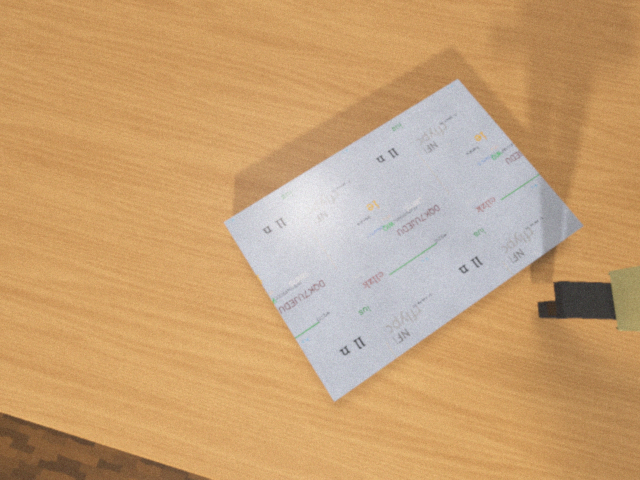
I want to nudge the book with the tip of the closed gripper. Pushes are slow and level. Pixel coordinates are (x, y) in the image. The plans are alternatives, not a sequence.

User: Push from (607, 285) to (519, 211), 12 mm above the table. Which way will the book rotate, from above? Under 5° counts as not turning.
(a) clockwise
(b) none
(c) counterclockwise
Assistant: c

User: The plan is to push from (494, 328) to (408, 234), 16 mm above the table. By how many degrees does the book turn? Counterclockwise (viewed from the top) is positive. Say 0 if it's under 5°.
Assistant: 0

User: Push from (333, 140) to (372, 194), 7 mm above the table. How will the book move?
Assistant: It slides along with almost no turn.

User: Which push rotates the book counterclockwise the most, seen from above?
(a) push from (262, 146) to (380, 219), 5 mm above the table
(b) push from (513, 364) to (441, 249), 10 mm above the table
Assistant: (b)

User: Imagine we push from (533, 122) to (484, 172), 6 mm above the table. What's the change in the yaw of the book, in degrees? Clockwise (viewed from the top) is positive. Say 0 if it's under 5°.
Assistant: 0

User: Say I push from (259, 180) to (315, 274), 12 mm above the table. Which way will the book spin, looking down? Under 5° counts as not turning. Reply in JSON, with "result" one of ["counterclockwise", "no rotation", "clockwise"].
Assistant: {"result": "counterclockwise"}

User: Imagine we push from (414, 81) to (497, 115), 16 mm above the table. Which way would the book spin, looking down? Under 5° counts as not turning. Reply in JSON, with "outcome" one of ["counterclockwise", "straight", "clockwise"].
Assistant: {"outcome": "clockwise"}

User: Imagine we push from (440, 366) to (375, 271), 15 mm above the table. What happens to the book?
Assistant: It slides, and turns clockwise by about 20° (seen from above).

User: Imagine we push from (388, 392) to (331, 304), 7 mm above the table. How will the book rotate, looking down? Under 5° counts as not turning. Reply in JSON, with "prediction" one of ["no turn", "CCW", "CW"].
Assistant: {"prediction": "CW"}

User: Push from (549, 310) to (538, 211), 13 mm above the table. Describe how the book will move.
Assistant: It slides, and turns counterclockwise by about 15° (seen from above).

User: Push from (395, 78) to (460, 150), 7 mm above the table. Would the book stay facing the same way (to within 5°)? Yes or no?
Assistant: No

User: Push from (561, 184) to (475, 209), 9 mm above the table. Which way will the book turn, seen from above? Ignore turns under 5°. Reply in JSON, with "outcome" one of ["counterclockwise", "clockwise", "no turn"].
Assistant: {"outcome": "no turn"}

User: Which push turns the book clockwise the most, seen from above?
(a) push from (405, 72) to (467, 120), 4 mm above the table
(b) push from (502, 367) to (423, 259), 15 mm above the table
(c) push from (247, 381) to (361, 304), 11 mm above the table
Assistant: (a)

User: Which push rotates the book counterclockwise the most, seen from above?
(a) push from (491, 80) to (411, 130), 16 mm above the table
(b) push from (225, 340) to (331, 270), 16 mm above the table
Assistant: (a)
